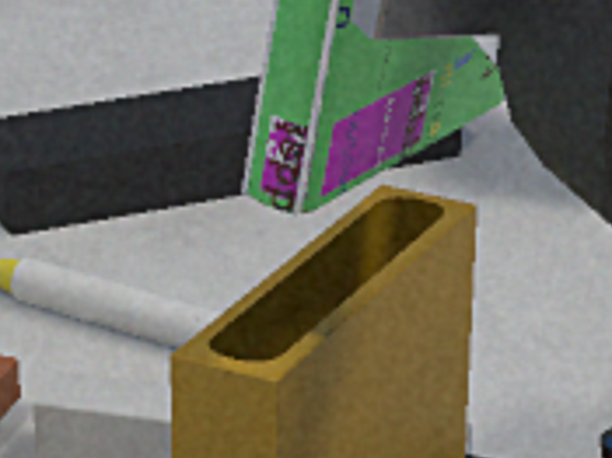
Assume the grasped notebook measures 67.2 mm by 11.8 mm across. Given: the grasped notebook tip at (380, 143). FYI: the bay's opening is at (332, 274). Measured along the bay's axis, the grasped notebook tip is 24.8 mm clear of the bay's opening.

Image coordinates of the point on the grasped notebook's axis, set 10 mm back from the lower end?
(392, 83)

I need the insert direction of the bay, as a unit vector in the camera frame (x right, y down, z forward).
[-0.02, 0.83, 0.55]

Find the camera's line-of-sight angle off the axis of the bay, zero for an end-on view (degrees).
65°

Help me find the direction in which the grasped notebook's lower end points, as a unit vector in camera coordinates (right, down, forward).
[-0.17, 0.81, 0.57]

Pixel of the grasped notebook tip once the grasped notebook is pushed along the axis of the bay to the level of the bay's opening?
(376, 289)

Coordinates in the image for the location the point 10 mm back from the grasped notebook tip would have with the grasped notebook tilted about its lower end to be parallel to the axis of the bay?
(381, 81)

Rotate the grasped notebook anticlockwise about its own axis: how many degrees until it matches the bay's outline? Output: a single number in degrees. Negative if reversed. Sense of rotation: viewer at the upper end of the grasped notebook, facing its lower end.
+4

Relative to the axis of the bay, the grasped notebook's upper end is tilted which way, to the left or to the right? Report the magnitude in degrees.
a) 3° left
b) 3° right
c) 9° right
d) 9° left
c

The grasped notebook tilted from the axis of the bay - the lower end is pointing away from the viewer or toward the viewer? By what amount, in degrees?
Away, 1°

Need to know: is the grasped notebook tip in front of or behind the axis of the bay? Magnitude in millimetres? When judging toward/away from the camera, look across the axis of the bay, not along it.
In front, 5 mm

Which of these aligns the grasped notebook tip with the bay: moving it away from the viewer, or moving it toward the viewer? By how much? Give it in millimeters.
Away, 5 mm
